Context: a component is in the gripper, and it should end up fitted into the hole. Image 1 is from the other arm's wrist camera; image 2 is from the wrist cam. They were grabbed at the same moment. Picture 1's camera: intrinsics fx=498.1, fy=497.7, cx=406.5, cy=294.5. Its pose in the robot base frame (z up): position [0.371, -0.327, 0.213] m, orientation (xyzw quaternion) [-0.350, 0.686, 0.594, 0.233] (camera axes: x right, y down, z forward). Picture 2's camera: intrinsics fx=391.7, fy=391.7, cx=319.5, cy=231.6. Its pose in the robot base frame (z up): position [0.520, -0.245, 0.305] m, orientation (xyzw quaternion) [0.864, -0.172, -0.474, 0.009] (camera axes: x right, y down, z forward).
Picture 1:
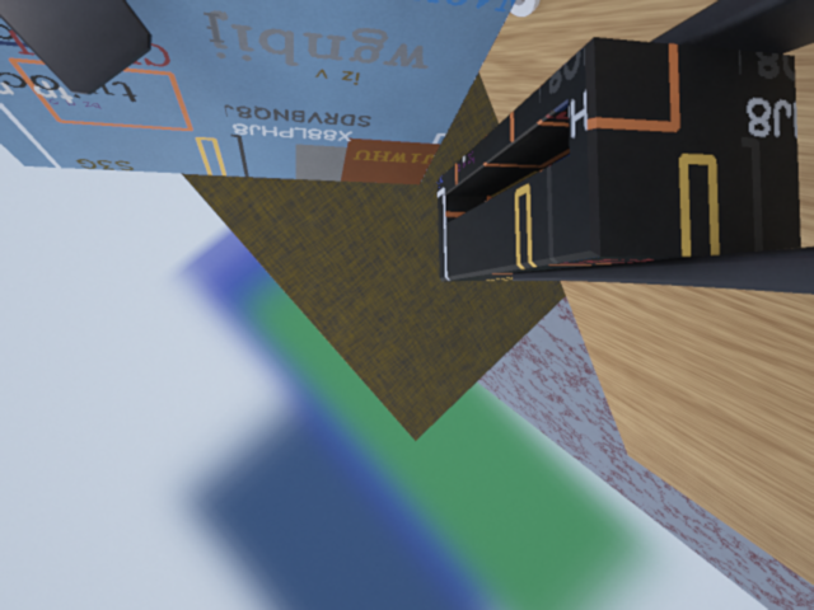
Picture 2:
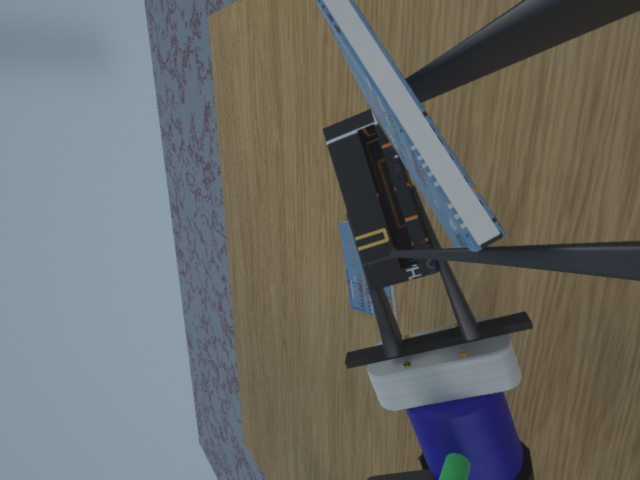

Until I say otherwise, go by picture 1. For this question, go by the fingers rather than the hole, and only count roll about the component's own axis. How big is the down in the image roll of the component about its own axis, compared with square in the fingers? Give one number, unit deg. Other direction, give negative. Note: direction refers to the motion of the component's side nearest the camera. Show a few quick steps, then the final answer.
Across its leading end, its midline runs from [453, 92] to [456, 116]
Square in the fingers, that would run from [455, 89] to [453, 118]
So it's rolled about 27° up in the image
Answer: -27
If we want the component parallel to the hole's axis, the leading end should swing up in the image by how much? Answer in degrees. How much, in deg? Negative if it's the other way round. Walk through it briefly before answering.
Leading end at [454, 104]
50 mm back along its center line: [254, 87]
If it were straight, that would be at [254, 92]
The difference has a component of 5.0 px up in the image
At about 4.51 px/mm, that's 5.0 / 4.51 = 1.1 mm
Its back end leans asin(1.1 / 50) = 1° that way, so its leading end points down in the image
Answer: 1
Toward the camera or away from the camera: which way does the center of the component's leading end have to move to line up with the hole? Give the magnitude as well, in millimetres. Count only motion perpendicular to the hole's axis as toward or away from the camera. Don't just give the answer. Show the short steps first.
Leading end at [454, 104], hole at [487, 181]
Gap along the axis ≈ 8.2 mm
Pushed straight in, it lands at [484, 105]
Its miss has a component of 8.7 px away from the camera
Scale that way ≈ 1.33 px/mm
Offset = 8.7 / 1.33 = 6.5 mm
Answer: toward, 6.5 mm
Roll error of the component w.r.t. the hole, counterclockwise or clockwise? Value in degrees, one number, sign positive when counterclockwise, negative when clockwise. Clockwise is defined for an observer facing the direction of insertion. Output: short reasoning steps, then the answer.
Across its leading end, its midline runs from [453, 92] to [456, 116]
Matched to the hole, that would run from [454, 90] to [455, 117]
So it's rolled about 13° counterclockwise
Answer: 13
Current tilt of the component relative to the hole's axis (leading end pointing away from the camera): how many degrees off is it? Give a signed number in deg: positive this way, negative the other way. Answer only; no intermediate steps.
1
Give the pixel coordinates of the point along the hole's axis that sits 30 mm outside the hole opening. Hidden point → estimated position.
[373, 178]
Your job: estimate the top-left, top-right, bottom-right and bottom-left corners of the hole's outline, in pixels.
[443, 195], [567, 101], [568, 153], [444, 223]
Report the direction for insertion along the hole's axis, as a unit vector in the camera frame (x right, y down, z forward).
[0.98, -0.02, 0.21]
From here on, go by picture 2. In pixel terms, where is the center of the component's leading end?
[421, 179]
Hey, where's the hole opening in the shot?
[386, 194]
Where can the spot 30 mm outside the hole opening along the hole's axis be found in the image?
[377, 186]
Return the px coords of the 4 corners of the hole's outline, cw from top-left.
[357, 130], [373, 123], [418, 263], [400, 268]
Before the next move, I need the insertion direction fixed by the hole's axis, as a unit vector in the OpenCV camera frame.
[0.32, 0.05, 0.95]
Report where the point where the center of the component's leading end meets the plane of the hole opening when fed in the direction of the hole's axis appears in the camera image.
[422, 181]
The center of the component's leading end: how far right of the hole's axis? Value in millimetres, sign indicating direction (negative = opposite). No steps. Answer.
19.1
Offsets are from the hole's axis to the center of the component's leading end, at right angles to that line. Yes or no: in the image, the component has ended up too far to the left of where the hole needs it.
No
